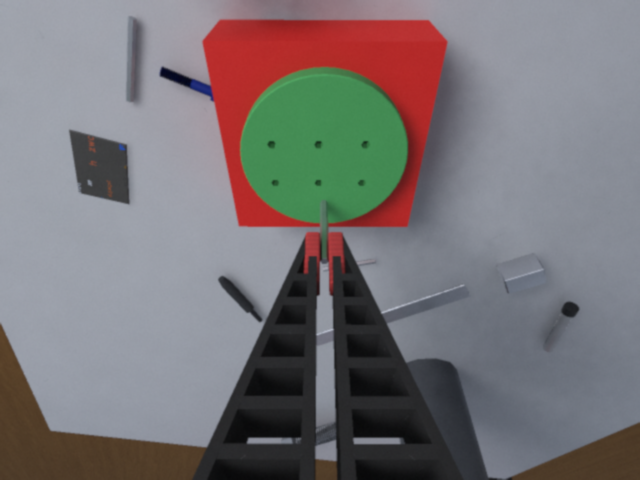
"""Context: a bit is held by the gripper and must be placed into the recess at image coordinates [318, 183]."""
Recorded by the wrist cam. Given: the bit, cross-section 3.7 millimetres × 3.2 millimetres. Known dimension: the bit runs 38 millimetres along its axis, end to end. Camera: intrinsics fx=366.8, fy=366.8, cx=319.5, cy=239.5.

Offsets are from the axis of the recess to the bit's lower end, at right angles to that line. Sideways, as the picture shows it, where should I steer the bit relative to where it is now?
Further left
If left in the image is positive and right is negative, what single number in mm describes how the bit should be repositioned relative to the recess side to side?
+2.4 mm
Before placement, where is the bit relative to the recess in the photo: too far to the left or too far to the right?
It's too far to the right.
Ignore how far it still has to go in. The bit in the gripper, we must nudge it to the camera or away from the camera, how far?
To the camera, 11.1 mm.
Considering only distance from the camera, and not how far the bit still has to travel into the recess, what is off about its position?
It is too far from the camera
